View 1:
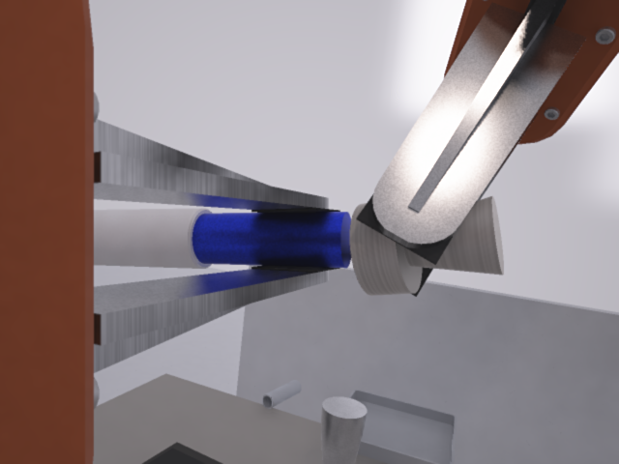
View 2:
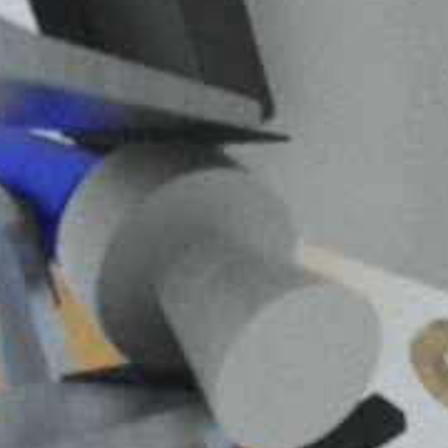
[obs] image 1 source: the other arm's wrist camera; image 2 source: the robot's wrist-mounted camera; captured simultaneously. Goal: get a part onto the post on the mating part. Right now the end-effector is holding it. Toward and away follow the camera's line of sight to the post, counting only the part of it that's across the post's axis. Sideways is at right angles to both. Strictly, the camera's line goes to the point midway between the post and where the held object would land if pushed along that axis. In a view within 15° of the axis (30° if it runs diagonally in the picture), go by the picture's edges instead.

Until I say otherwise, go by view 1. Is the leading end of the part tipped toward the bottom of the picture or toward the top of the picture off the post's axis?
down

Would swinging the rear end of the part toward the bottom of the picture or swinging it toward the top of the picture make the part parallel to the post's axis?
down

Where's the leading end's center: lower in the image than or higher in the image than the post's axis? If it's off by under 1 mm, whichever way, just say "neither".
lower

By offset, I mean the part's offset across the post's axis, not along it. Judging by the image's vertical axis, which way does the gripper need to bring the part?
Up

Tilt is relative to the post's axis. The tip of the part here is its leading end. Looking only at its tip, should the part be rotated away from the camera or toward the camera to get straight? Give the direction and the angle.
Toward the camera, 11°

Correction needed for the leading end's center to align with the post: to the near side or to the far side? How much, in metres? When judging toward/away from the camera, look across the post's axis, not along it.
far side, 0.0005 m

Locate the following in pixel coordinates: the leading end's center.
(367, 249)

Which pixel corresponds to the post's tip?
(347, 239)

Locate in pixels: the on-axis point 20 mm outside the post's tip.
(417, 240)

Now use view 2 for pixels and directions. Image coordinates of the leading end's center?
(155, 230)

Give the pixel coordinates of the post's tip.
(114, 225)

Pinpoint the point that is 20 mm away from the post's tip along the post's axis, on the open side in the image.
(195, 260)

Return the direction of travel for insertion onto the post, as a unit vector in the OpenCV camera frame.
[-0.54, -0.20, 0.81]

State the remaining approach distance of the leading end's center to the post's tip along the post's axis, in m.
0.0060 m

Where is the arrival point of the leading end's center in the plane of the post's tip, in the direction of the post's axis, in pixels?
(132, 220)

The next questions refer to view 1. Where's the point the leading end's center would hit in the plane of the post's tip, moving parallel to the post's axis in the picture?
(346, 249)
